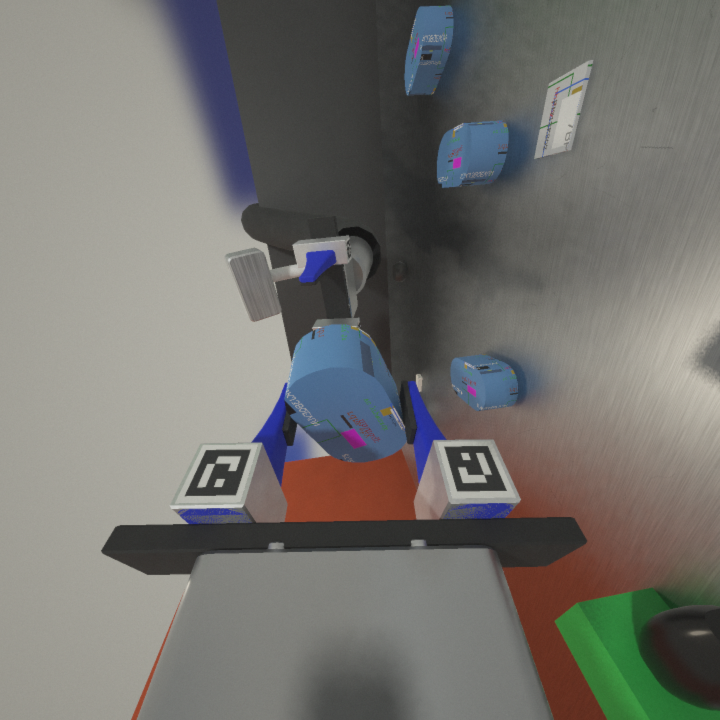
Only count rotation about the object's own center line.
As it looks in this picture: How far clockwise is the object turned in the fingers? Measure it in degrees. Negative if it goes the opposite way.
-24
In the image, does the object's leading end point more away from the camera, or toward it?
away
